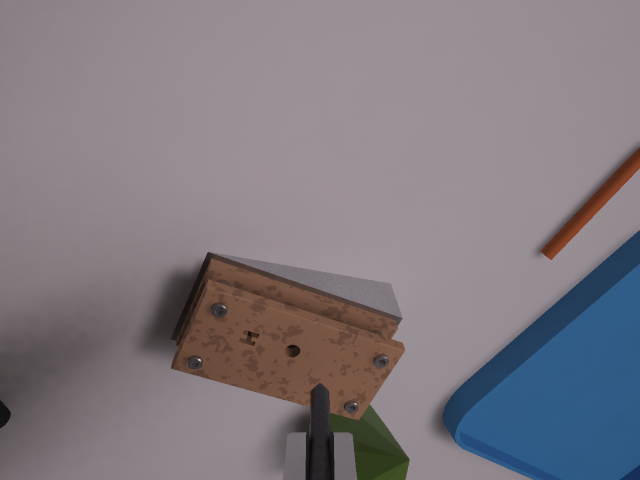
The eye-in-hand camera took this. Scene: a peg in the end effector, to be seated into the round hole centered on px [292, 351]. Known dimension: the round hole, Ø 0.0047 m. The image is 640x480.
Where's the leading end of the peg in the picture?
(319,385)
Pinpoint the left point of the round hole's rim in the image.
(284,351)
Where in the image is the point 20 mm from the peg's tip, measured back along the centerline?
(319,463)
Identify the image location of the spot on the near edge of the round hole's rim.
(291,344)
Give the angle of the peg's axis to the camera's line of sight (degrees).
44.6°
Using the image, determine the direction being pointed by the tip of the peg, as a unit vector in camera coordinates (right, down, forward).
[0.00, -0.50, 0.86]
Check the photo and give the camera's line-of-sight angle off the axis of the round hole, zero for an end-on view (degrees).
40.5°
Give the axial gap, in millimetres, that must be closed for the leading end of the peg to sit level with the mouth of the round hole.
36.7 mm
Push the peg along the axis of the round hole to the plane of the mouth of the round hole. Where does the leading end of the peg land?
(308,289)
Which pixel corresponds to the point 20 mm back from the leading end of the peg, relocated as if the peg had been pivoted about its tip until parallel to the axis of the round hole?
(329,461)
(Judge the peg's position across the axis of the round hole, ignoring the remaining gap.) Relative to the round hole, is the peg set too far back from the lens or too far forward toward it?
Too far forward toward the lens, 21.1 mm.
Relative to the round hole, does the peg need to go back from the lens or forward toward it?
Back from the lens, 21.1 mm.
